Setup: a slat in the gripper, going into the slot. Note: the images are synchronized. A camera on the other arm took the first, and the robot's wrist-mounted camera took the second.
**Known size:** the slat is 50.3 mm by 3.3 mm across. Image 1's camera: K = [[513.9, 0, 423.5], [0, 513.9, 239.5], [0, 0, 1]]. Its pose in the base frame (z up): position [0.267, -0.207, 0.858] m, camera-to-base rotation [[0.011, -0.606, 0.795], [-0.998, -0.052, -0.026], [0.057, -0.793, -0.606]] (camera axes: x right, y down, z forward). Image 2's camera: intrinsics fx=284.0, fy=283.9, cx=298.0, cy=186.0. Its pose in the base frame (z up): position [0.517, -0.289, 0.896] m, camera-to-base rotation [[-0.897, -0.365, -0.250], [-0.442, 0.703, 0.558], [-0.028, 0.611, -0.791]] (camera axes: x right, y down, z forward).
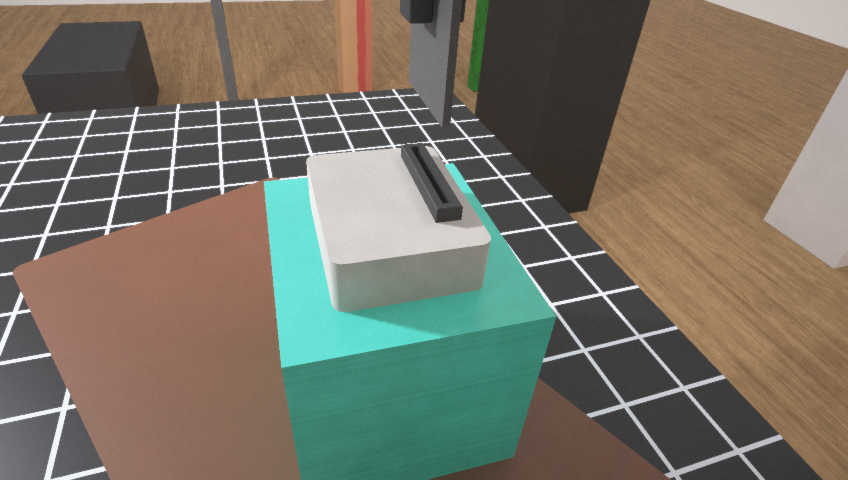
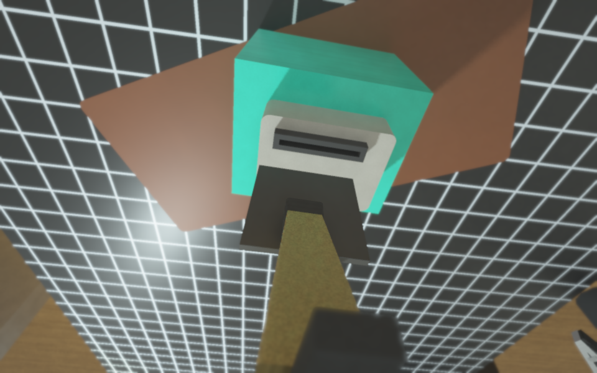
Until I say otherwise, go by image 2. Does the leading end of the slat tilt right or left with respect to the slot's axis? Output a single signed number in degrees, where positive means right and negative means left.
0

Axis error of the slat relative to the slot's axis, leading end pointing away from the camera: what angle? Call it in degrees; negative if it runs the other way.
0

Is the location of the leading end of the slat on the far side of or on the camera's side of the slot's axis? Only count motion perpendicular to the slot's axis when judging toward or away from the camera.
Camera's side

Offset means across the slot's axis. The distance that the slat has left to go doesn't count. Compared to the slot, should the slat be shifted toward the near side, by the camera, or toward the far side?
Toward the far side, 1.6 mm.
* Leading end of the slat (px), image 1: [427, 102]
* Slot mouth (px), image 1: [429, 172]
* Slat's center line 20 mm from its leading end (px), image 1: [430, 55]
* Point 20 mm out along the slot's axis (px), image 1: [432, 131]
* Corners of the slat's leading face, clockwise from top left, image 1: [408, 81], [415, 81], [450, 127], [442, 128]
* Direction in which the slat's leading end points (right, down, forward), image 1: [-0.06, 0.79, 0.61]
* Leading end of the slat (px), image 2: [306, 174]
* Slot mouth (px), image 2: [320, 148]
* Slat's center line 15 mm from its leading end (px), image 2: [305, 191]
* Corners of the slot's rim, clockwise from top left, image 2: [279, 139], [361, 152], [359, 157], [278, 144]
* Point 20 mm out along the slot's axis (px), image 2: [321, 166]
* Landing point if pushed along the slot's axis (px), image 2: [306, 146]
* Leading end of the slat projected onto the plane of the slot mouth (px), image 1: [423, 163]

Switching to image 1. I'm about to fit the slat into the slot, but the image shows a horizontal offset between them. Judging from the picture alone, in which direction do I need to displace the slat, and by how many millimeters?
Right, 2.9 mm.
